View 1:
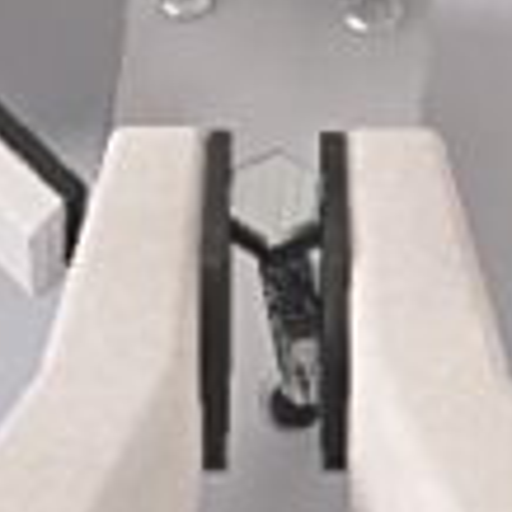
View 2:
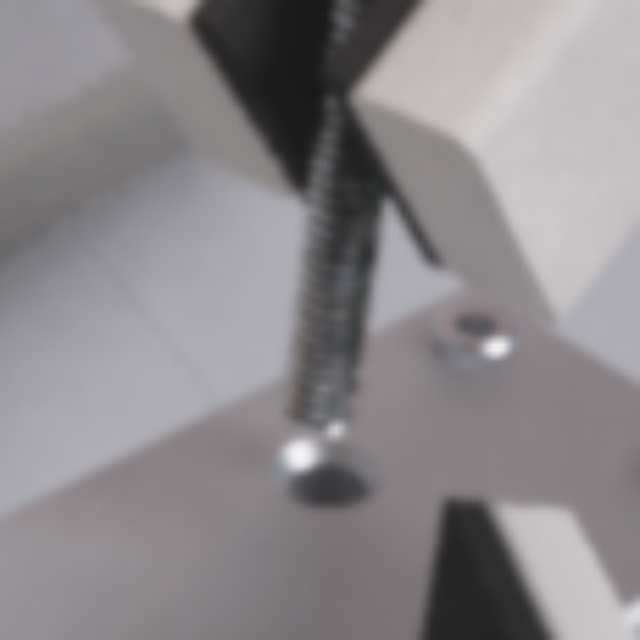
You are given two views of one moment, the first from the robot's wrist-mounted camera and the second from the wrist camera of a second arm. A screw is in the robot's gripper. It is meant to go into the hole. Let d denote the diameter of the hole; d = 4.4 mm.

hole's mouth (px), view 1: (296, 400)
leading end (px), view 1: (307, 381)
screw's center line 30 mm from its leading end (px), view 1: (275, 208)
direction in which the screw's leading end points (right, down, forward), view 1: [0.08, 0.58, 0.81]
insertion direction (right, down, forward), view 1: [-0.01, 0.59, 0.81]
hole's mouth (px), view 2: (326, 473)
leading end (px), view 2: (317, 415)
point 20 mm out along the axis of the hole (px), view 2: (343, 152)
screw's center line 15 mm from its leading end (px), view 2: (349, 181)
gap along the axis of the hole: 4 mm
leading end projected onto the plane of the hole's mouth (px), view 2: (314, 468)
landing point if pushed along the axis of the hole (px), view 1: (306, 399)
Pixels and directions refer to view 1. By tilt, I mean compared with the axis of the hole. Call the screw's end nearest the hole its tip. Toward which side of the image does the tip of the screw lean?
Right
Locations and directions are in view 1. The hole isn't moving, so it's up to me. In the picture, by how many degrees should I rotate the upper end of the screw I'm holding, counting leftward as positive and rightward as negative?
-4.8°
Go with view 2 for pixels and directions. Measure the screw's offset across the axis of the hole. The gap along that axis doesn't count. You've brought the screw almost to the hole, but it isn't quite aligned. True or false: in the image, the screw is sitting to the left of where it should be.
True
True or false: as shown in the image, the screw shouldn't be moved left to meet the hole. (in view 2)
True
